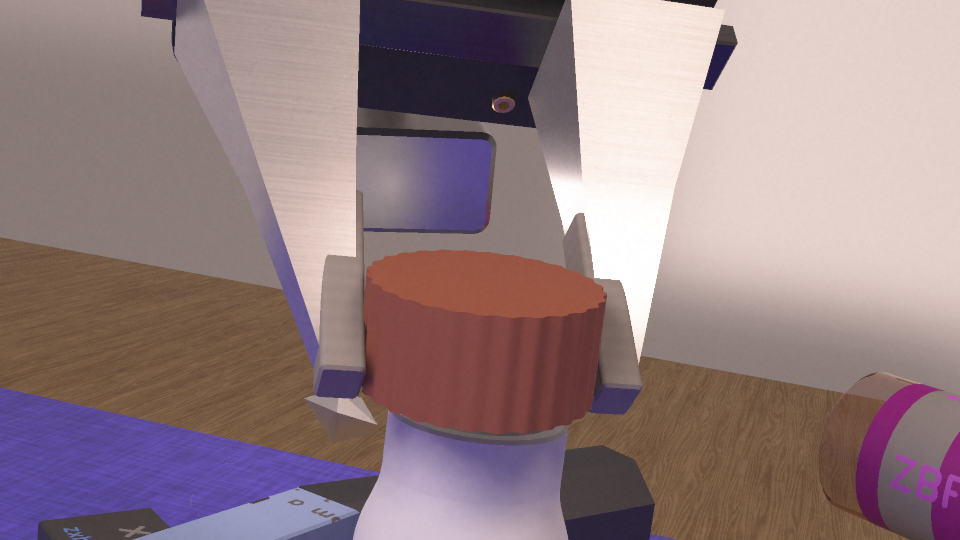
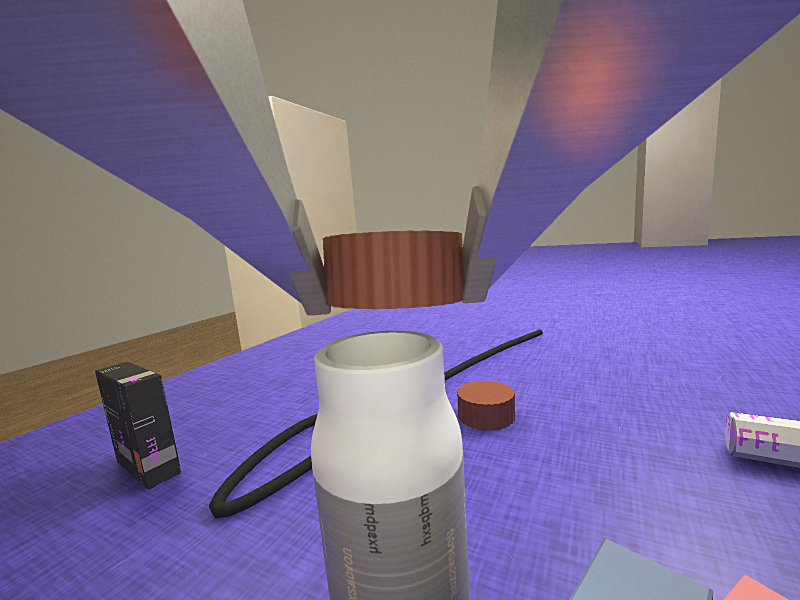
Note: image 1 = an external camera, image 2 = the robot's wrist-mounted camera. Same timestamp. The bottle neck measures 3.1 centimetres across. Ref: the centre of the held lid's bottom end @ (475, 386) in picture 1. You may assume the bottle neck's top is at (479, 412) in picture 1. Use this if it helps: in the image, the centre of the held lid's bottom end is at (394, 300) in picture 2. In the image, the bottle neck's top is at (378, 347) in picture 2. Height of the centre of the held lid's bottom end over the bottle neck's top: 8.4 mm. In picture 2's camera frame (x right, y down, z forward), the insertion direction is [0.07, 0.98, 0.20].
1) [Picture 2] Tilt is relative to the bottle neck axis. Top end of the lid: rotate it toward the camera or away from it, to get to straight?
Toward
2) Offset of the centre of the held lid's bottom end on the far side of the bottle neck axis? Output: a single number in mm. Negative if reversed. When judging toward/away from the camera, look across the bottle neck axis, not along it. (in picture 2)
14.2
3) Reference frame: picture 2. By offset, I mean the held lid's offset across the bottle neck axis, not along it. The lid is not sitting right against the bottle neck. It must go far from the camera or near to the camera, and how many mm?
Near to the camera, by 14.2 mm.
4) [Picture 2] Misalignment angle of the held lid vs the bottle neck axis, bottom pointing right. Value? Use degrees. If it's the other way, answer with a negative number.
-3
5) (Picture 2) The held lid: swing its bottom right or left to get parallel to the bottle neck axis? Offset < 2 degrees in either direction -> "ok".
Right
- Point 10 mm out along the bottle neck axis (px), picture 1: (486, 355)
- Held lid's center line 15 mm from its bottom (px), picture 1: (485, 295)
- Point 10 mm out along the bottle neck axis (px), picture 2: (374, 307)
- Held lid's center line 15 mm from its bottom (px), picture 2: (392, 245)
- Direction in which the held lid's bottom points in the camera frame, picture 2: [0.03, 0.99, 0.11]
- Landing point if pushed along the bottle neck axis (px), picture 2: (397, 330)
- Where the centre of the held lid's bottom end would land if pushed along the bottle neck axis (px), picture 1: (469, 437)
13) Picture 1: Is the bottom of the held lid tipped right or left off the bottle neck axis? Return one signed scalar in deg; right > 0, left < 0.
1
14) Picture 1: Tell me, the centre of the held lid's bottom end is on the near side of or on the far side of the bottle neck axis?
Near side
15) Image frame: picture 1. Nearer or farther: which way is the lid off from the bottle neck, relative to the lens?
Nearer
